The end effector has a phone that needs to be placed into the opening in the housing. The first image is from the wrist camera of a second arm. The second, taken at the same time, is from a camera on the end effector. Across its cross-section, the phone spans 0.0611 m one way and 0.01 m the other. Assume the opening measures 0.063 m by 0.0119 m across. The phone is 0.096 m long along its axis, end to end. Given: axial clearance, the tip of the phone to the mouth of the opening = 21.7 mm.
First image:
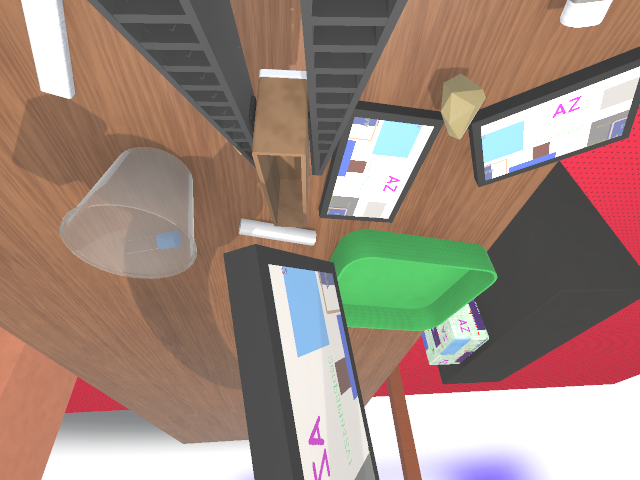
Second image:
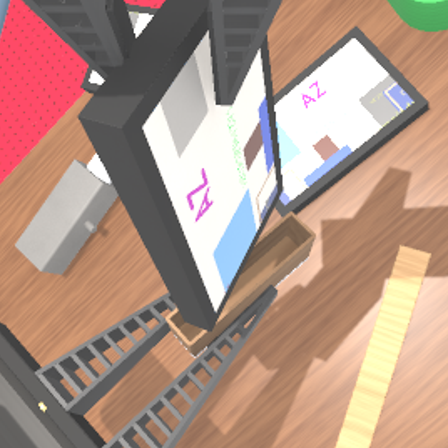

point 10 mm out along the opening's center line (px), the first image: [284, 226]
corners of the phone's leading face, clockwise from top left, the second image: [258, 181], [283, 188], [211, 332], [184, 322]

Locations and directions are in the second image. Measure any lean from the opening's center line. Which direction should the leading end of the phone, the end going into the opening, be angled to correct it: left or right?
left

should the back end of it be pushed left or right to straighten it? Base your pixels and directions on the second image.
right

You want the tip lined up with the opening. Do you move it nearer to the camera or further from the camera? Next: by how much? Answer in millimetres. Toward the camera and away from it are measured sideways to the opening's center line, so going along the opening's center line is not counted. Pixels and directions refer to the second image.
2.1 mm nearer
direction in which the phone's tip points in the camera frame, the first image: [-0.20, -0.96, 0.22]
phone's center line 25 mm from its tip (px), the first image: [304, 333]

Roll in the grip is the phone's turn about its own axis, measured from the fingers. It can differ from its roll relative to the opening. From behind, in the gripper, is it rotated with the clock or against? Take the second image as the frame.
with

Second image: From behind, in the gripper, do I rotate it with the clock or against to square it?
against
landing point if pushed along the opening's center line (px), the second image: [237, 270]

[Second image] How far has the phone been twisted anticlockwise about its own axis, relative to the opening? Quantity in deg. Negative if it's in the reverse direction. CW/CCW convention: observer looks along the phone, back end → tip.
24
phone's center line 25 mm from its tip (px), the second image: [226, 211]
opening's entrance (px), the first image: [286, 199]
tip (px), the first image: [290, 259]
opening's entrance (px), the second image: [242, 275]

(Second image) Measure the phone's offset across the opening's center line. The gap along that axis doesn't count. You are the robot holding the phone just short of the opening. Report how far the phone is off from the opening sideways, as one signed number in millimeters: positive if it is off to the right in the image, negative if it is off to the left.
-2.1 mm

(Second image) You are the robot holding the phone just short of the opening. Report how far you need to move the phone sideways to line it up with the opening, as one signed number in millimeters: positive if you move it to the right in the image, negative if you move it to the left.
+2.1 mm
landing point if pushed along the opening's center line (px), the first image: [294, 199]
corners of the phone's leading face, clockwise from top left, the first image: [223, 253], [255, 243], [333, 262], [312, 268]
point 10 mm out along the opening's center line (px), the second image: [242, 267]

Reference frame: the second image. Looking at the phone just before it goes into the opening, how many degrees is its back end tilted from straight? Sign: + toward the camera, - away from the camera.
-11°

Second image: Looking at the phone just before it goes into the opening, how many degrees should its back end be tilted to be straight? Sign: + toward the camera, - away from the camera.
+11°
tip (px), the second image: [236, 251]
